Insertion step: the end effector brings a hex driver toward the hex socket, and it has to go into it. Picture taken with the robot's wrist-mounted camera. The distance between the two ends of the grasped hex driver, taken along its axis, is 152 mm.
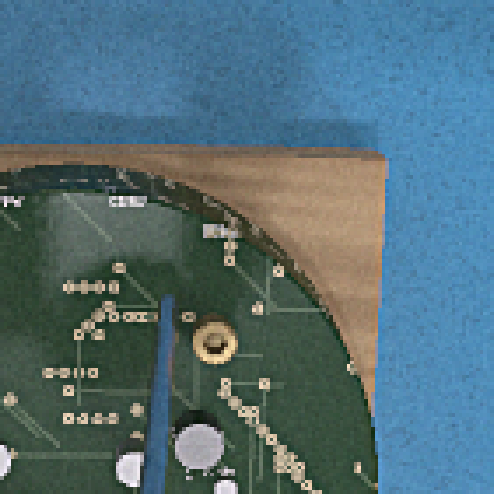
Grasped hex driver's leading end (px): (168, 303)
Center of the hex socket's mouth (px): (215, 344)
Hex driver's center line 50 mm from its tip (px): (151, 485)
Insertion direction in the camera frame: [0.08, -0.41, 0.91]
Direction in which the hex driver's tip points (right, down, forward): [0.16, -0.56, 0.82]
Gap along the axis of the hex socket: 9 mm
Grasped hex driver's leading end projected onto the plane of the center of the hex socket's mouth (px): (165, 286)
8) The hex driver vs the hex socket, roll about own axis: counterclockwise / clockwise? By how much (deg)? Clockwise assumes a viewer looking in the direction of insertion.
Hard to tell from this view: probably between 8° clockwise and 33° counterclockwise. I'd look again from closer, or from another side.
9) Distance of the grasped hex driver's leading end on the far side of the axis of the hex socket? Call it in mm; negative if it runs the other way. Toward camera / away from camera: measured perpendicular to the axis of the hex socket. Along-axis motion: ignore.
-10
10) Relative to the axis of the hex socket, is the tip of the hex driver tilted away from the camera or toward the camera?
Toward
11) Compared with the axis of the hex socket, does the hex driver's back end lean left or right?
Left
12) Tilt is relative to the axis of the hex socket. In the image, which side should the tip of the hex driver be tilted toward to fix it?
Left
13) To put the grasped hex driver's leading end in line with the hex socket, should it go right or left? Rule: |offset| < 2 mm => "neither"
Right
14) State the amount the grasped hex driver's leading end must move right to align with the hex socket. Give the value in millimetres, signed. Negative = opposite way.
6
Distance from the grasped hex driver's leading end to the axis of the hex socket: 12 mm
